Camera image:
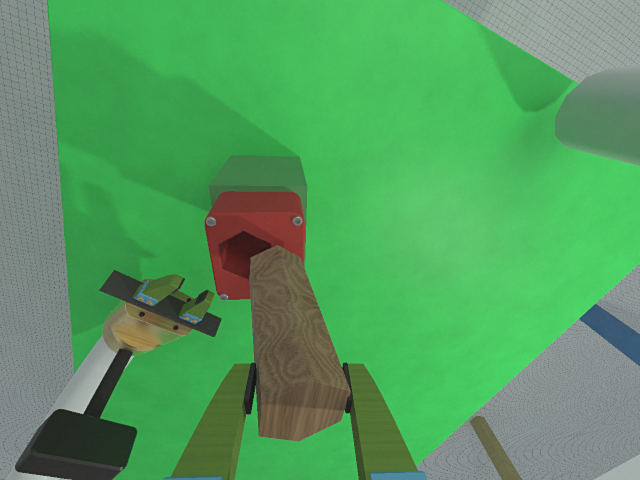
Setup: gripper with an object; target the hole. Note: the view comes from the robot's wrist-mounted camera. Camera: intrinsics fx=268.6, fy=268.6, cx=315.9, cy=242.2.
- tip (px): [275, 269]
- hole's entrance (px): [245, 257]
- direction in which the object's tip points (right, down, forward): [-0.25, -0.48, 0.84]
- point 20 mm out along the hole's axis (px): [242, 274]
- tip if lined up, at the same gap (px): [243, 267]
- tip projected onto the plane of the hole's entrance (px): [275, 259]
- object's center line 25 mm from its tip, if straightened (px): [274, 293]
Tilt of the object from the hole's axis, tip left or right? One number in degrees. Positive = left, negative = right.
7.6
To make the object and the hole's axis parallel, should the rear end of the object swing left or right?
left
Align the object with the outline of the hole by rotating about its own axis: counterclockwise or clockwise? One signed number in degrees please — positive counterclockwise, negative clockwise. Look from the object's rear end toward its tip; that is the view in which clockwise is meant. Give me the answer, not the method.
6.5
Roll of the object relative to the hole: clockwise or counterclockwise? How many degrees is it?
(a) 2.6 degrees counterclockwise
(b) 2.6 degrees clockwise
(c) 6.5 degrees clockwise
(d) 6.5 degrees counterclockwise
c
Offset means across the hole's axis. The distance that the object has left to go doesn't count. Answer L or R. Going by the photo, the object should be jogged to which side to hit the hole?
L
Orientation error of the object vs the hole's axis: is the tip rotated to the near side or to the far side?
far side
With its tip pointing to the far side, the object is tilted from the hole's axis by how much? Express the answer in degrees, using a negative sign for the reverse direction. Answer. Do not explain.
2.2
